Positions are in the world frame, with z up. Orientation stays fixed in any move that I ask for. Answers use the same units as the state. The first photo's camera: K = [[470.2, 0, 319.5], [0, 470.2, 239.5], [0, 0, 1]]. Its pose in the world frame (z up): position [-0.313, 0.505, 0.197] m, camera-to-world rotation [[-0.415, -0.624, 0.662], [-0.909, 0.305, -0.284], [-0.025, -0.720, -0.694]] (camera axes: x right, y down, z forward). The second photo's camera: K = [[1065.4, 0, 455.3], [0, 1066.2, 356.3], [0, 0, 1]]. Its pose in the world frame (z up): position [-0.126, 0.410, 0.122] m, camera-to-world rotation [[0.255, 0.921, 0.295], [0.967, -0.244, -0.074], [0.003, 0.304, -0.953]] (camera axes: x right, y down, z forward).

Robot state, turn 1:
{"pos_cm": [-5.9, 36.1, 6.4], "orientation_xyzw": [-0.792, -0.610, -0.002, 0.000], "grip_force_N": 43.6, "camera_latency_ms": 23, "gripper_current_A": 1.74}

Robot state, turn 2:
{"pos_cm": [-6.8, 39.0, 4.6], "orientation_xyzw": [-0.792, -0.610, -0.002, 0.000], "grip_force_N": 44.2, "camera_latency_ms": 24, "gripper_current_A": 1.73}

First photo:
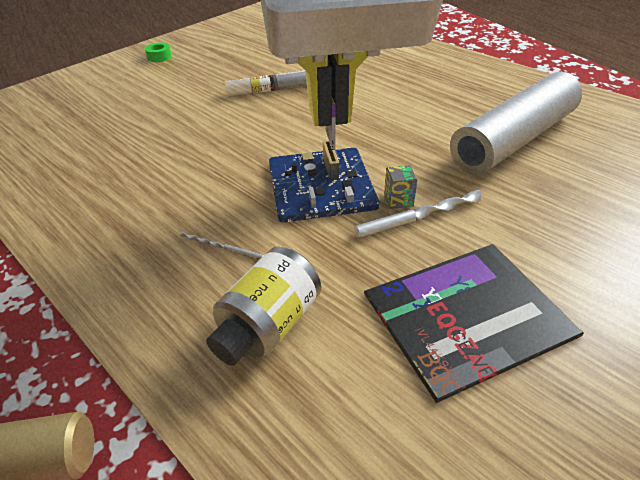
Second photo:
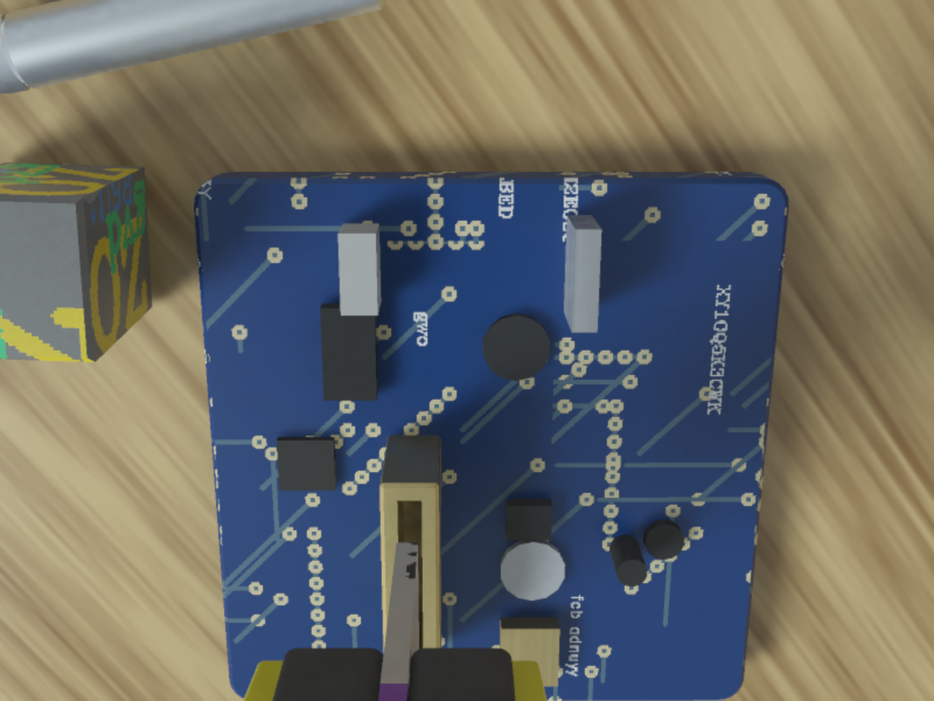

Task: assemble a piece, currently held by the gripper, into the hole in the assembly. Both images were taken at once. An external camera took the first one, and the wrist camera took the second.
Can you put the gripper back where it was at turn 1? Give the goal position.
[-5.9, 36.1, 6.4]

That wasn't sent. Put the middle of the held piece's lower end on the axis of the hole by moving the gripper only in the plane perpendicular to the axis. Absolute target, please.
[-6.8, 39.0, 4.6]
